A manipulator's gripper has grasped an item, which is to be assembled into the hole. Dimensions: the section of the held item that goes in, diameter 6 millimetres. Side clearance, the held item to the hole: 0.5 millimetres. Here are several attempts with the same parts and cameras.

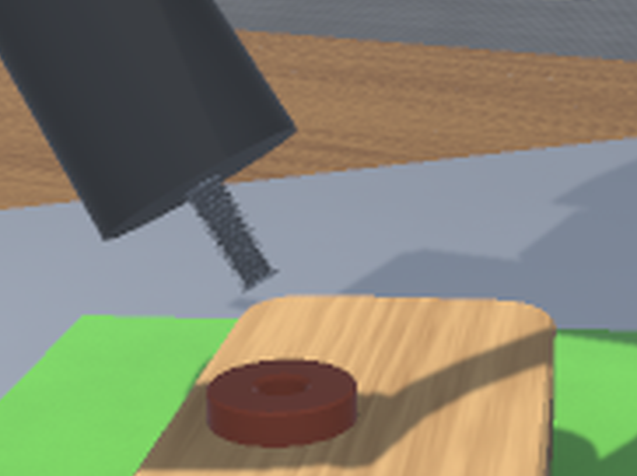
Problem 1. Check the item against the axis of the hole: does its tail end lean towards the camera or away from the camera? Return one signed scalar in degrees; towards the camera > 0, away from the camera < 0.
-18
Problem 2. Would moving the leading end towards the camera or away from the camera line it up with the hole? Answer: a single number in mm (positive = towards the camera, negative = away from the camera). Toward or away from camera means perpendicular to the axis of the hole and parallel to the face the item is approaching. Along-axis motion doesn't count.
4.7
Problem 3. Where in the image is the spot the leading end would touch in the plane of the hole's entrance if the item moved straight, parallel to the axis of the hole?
[264, 373]

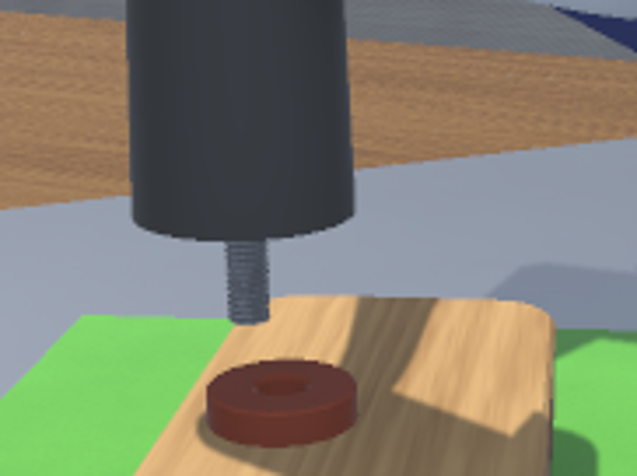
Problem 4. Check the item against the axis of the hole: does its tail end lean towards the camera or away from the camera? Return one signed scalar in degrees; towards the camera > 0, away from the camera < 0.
0
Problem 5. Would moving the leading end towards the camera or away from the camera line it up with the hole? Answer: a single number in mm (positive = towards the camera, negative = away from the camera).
7.2
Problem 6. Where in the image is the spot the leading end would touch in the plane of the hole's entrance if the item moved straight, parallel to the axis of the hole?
[251, 367]

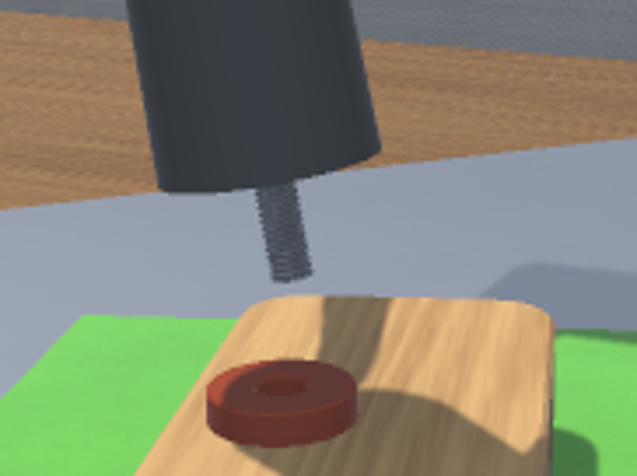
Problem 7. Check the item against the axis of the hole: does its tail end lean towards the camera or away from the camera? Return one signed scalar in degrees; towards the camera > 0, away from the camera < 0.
-4
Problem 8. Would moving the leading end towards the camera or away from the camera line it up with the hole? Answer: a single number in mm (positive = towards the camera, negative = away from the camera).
4.0
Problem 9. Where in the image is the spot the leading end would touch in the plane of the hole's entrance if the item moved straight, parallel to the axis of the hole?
[295, 373]

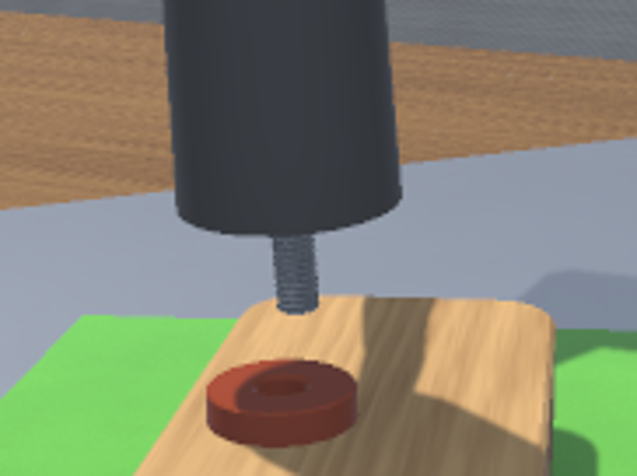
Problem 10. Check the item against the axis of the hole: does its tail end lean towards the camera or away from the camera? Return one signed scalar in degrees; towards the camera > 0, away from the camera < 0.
3
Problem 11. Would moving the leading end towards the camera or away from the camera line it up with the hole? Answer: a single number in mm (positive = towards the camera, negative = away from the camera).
4.6
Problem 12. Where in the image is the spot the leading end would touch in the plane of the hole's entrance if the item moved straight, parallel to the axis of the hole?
[300, 371]

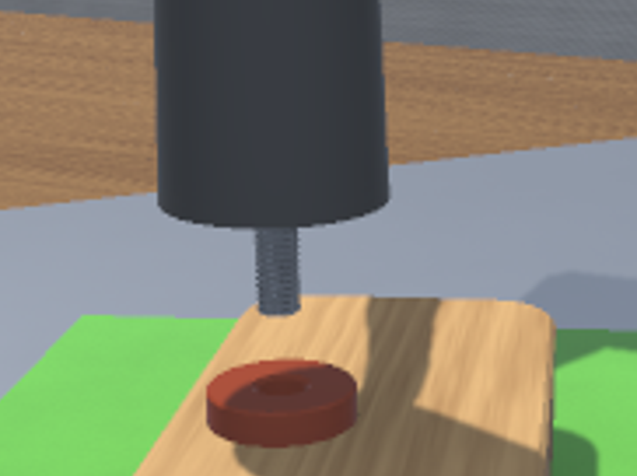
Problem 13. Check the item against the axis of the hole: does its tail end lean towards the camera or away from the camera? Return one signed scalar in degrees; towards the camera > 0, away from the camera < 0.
0
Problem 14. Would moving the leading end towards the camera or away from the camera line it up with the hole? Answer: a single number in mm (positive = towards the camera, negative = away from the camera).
0.0
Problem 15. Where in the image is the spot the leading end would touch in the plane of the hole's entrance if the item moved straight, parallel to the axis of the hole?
[281, 384]

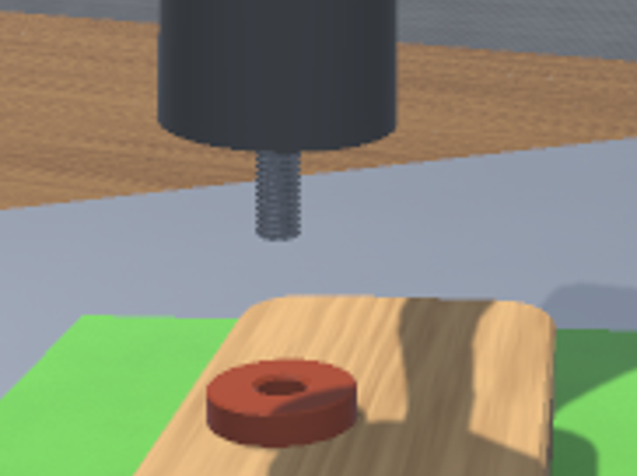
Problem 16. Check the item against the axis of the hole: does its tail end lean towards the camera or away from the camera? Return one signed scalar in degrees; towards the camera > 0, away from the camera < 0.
4
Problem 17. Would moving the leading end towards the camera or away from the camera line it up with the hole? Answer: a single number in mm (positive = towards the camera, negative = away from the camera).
-3.0
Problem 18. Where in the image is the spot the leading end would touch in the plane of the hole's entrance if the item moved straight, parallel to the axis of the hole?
[283, 392]

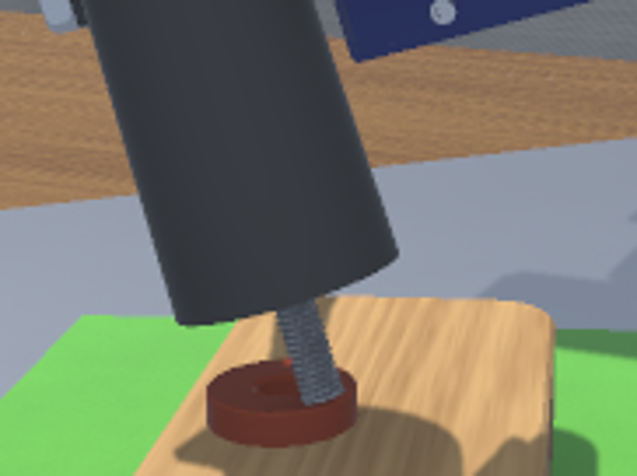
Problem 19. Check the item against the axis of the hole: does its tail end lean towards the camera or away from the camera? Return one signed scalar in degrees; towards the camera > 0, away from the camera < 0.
-8
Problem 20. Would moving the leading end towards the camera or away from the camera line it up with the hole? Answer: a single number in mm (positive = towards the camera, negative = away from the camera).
-7.4
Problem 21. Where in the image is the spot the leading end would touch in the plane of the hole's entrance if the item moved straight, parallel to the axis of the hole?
[323, 402]

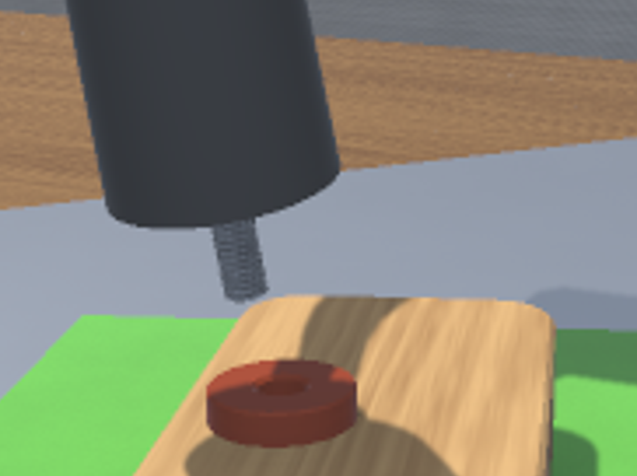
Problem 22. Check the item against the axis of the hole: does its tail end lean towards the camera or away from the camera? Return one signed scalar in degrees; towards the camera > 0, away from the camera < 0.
5
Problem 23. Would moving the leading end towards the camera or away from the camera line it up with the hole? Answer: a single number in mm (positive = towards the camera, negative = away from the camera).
-1.9
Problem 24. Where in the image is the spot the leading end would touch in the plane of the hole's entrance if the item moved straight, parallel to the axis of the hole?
[251, 391]
